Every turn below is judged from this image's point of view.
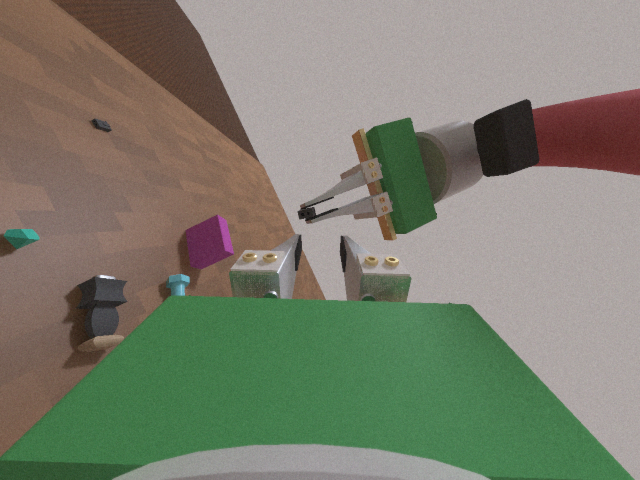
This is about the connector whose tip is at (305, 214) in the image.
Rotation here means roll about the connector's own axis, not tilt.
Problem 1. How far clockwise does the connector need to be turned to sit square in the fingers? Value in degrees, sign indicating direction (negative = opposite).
-8
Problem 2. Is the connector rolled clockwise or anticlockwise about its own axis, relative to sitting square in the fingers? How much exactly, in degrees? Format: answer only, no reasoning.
Clockwise, 8°
